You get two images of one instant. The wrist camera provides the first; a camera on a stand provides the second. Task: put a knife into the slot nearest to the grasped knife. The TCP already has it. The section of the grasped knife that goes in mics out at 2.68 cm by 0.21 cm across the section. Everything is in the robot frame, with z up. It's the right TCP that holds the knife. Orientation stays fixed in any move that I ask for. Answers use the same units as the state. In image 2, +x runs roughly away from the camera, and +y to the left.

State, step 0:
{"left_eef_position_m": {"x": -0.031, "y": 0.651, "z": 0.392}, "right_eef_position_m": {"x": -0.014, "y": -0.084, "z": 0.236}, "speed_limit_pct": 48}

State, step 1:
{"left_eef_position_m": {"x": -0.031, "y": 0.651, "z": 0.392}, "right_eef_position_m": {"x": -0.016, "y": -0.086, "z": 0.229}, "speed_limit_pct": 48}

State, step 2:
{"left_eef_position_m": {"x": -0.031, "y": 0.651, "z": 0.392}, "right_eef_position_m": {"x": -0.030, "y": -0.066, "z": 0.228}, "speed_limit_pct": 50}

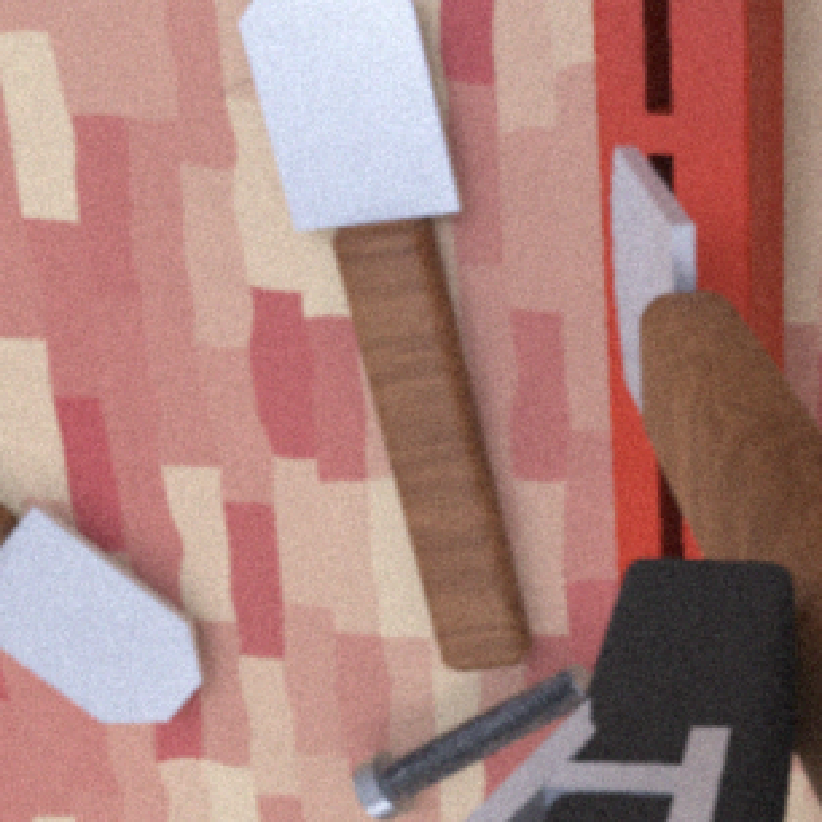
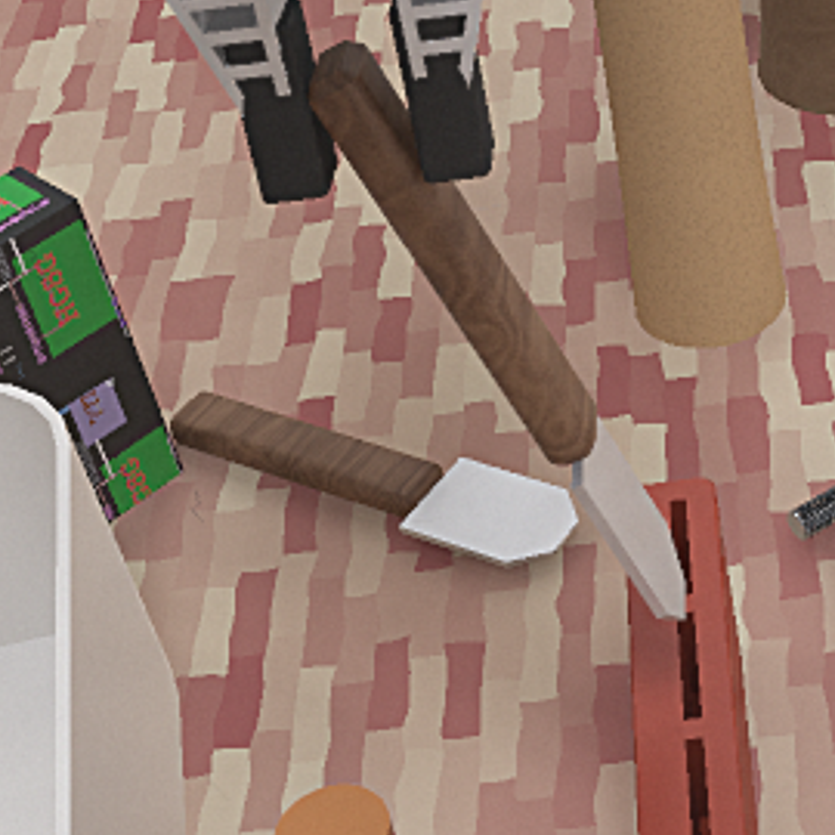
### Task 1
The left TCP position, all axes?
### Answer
{"x": -0.031, "y": 0.651, "z": 0.392}
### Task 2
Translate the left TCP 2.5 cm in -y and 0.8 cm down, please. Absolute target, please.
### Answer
{"x": -0.031, "y": 0.626, "z": 0.384}
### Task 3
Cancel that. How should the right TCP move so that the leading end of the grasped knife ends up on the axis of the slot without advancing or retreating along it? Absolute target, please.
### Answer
{"x": -0.024, "y": -0.065, "z": 0.228}
